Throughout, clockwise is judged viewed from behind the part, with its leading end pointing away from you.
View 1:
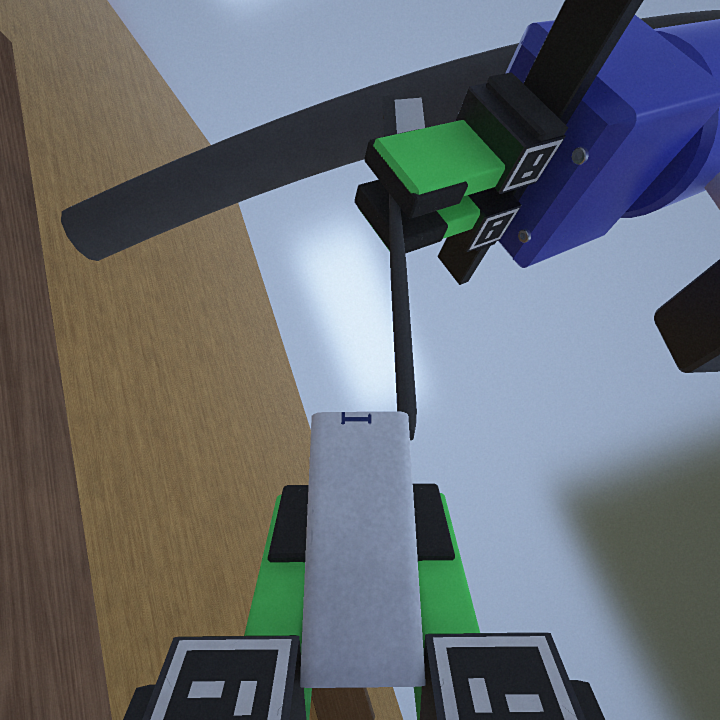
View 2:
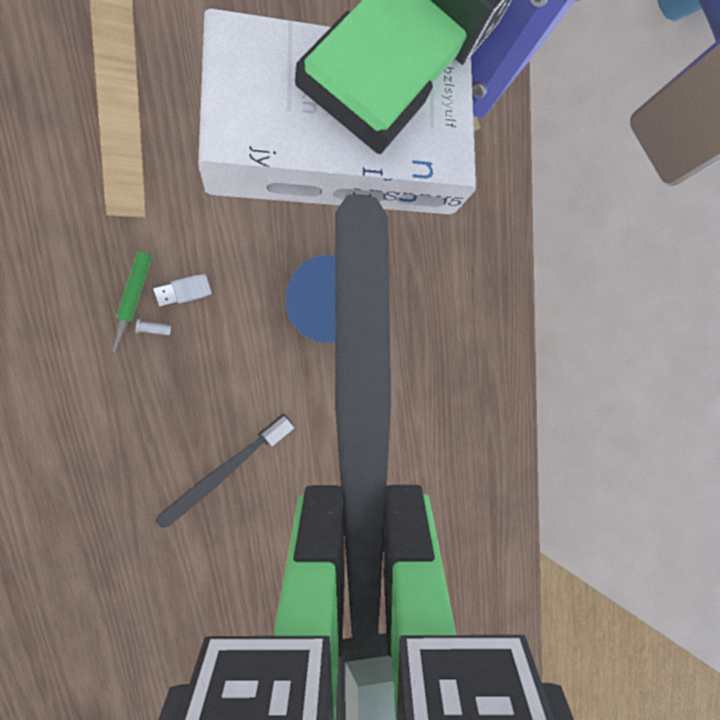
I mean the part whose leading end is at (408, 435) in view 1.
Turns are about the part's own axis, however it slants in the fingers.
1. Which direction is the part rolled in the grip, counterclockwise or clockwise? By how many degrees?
clockwise, 16°
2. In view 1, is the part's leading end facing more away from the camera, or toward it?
toward
